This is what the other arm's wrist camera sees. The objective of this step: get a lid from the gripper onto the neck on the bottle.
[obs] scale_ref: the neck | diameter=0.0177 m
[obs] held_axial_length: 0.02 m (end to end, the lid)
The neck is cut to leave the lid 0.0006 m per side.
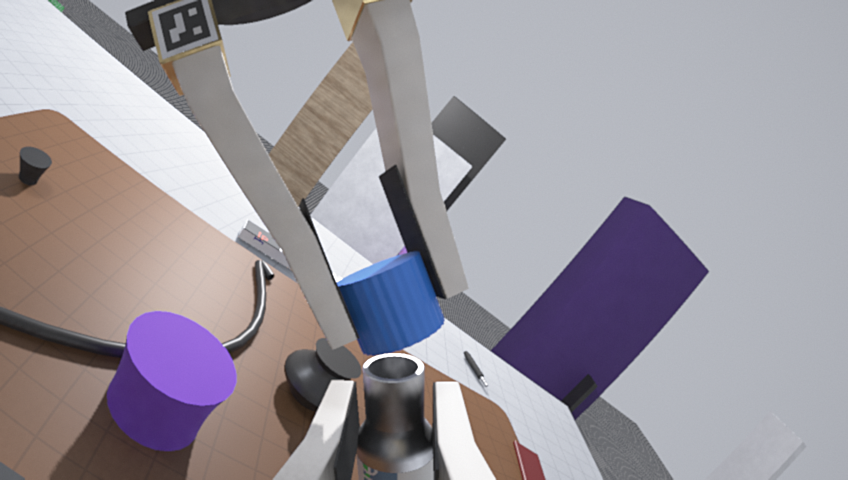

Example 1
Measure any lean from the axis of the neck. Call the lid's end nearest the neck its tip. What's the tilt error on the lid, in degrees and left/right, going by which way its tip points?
20° right
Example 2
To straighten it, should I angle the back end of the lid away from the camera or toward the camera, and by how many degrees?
Toward the camera, 7 degrees
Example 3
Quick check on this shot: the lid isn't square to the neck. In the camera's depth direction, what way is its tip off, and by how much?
Toward the camera, 7°
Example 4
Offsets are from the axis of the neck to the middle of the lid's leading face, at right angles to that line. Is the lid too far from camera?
Yes
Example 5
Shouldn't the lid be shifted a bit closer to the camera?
Yes
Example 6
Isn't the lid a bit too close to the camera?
No
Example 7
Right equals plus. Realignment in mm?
-2.9 mm
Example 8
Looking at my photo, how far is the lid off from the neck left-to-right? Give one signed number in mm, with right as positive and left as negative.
+2.9 mm
